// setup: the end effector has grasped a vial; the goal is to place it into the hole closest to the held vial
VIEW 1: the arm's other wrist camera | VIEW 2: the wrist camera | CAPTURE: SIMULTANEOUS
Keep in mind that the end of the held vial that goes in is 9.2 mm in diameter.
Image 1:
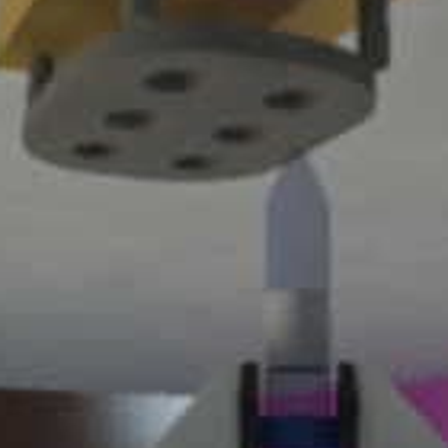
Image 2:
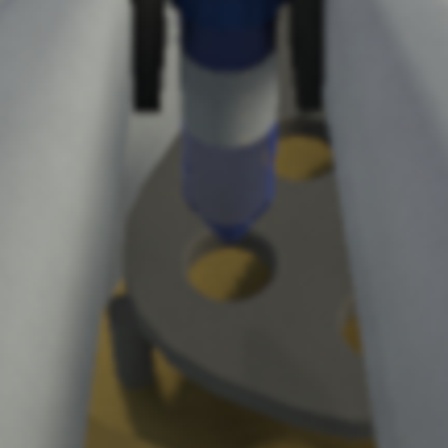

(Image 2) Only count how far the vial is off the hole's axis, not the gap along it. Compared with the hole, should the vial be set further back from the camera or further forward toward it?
Further back

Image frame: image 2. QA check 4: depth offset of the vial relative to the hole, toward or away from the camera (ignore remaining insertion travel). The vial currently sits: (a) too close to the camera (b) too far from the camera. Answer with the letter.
a

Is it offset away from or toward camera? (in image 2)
Toward
